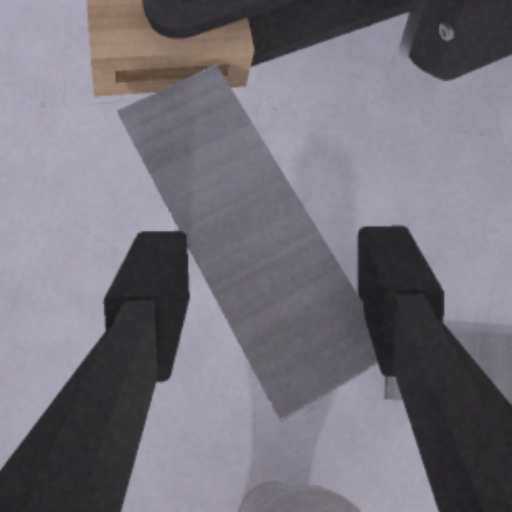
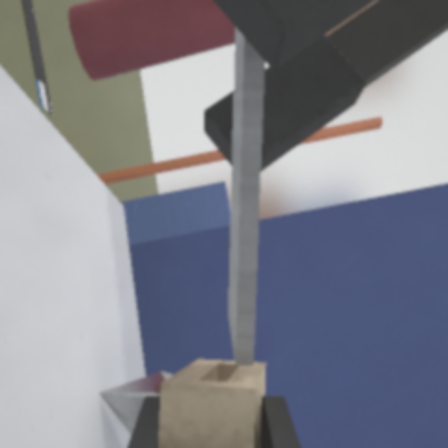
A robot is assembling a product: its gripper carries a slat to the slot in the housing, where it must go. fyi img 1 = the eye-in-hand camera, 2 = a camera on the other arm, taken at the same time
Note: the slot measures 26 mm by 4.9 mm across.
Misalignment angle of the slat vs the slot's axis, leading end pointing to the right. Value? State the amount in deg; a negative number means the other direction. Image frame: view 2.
1
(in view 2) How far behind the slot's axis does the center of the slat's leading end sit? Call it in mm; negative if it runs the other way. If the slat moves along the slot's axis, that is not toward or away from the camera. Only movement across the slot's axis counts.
1.6
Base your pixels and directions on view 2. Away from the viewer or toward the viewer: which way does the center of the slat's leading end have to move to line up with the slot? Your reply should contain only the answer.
toward
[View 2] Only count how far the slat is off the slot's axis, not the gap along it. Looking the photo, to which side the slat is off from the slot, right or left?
Right
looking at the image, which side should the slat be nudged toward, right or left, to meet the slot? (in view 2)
left
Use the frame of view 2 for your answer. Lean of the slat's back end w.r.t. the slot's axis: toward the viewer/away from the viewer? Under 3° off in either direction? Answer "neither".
toward
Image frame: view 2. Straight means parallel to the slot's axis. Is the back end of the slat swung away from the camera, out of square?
No
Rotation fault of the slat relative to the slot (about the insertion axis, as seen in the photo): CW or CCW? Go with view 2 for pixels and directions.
CCW
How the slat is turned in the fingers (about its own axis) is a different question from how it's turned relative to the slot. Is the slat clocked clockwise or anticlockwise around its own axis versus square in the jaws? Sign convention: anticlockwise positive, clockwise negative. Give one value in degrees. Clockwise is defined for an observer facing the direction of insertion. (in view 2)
0
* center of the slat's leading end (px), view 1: (168, 90)
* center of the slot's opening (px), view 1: (172, 73)
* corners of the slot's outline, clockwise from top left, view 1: (115, 71), (229, 64), (227, 76), (115, 83)
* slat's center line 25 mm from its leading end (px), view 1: (219, 180)
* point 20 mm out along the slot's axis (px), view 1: (183, 149)
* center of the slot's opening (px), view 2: (221, 371)
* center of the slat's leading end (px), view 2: (239, 338)
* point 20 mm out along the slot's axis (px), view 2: (225, 267)
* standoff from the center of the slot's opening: 6.3 mm
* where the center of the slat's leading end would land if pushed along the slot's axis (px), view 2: (238, 370)
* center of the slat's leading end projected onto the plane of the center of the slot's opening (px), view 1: (165, 66)
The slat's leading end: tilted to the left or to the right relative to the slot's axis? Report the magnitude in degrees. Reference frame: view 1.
19° left
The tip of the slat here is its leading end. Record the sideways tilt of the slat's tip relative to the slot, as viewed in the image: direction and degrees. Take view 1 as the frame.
Left, 19°
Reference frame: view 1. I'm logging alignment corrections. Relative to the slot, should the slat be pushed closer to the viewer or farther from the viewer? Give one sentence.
It should be pushed farther from the viewer.
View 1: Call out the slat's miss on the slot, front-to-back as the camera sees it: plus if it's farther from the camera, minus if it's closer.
-3.2 mm
